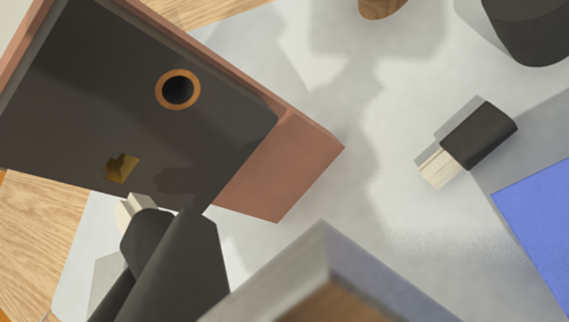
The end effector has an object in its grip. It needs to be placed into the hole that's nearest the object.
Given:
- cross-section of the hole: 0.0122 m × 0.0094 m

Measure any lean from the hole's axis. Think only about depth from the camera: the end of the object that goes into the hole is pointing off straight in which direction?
Away from the camera
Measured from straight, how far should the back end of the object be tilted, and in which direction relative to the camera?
12°, away from the camera
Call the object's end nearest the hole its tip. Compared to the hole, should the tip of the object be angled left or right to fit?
Right.
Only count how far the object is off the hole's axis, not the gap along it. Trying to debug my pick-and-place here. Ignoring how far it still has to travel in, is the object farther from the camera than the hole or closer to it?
Farther
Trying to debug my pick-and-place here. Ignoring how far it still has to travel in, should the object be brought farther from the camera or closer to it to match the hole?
Closer
